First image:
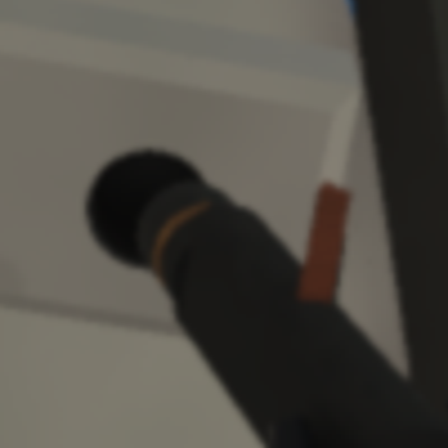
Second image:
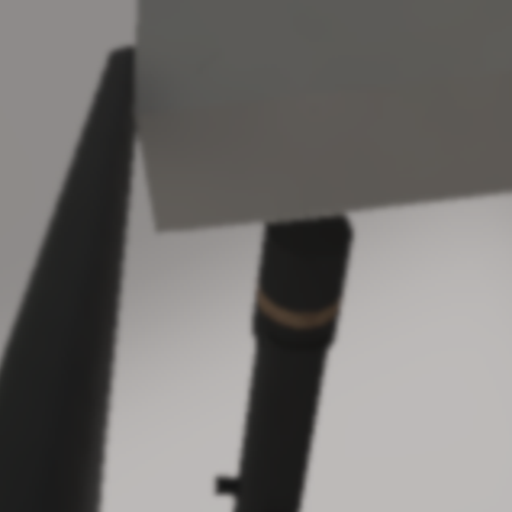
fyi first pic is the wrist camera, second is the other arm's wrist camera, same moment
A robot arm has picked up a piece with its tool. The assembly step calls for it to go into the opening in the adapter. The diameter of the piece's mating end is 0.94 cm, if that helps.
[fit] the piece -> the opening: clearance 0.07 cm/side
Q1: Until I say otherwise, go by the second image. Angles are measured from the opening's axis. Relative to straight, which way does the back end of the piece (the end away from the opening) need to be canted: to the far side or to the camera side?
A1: Camera side
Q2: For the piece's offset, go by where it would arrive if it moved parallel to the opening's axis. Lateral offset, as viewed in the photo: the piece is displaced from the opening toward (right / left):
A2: Left
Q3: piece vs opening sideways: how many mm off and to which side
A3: 3.2 mm, left
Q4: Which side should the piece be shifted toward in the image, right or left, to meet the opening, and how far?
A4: Right, 3.2 mm
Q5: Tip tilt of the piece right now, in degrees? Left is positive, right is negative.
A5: -11°
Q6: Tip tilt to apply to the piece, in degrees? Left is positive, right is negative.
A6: +11°
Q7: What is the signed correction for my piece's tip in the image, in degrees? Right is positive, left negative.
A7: -11°
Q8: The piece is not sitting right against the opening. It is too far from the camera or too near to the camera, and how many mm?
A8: Too far from the camera, by 2.4 mm.
